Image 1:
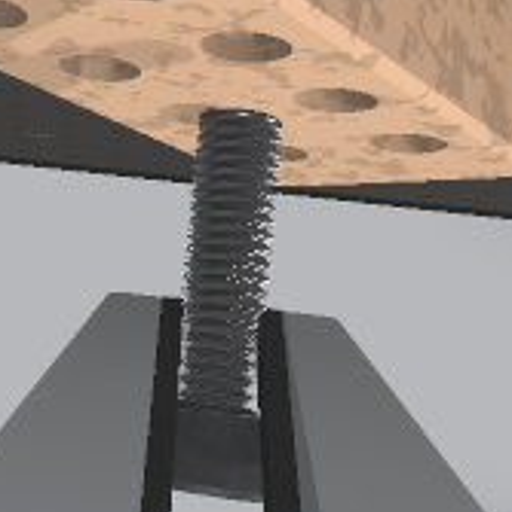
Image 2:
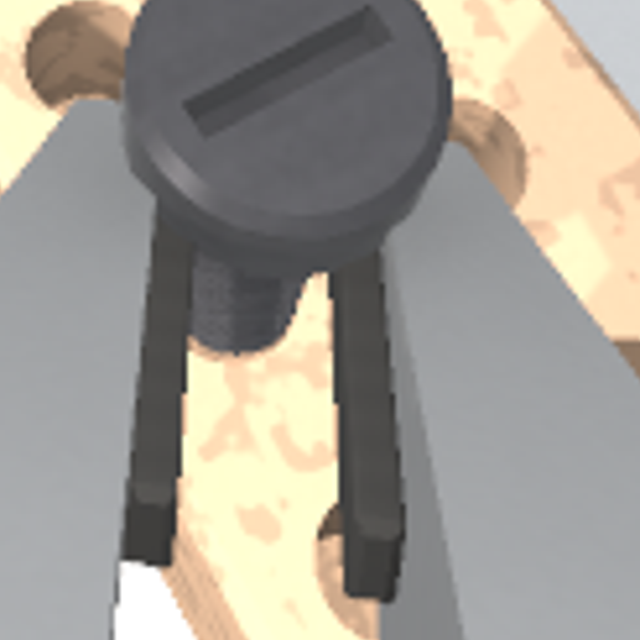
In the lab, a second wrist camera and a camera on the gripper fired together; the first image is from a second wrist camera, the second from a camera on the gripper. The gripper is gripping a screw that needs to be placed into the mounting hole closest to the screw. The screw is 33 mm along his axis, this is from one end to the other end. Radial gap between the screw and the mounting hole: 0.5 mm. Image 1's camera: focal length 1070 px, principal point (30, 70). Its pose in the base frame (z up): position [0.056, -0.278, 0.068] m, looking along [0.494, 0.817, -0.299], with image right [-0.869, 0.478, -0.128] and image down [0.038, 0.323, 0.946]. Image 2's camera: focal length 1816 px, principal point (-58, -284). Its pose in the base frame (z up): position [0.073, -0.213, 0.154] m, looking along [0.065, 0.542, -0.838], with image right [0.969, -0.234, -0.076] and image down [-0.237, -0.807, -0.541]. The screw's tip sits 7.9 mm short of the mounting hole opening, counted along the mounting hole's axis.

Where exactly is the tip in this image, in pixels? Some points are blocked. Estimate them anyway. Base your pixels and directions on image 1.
(240, 118)
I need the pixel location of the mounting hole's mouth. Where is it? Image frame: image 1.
(245, 47)
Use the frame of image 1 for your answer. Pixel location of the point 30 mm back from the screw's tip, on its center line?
(208, 452)
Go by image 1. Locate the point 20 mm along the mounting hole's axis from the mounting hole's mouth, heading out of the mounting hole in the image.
(230, 250)
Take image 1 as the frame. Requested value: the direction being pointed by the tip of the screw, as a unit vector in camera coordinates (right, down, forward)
[0.14, -0.95, 0.26]
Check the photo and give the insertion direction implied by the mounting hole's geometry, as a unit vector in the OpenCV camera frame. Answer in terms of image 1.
[0.13, -0.95, 0.30]
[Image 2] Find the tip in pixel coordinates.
(232, 292)
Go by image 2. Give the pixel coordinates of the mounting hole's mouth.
(227, 292)
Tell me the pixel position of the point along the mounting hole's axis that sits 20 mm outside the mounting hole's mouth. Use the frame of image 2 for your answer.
(246, 192)
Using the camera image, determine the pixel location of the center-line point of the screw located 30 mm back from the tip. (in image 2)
(282, 95)
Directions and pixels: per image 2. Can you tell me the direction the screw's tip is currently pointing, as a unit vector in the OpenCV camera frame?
[0.05, 0.57, 0.82]
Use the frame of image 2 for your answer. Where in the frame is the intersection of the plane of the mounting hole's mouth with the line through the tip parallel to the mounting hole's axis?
(225, 326)
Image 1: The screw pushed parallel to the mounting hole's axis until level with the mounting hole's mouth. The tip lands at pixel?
(246, 40)
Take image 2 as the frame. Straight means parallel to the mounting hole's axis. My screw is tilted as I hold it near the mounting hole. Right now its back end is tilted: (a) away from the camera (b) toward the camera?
a
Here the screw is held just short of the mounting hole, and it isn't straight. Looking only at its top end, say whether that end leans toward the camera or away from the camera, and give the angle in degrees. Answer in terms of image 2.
Away from the camera, 2.1°
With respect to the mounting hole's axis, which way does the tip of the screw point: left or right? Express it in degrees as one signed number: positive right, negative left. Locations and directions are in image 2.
-0.9
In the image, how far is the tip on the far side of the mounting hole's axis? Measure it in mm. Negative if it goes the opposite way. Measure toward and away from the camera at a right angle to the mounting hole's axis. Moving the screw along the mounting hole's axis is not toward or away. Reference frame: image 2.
-2.2
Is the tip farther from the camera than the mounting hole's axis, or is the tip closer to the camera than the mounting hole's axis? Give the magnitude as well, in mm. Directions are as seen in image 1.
closer, 2.2 mm
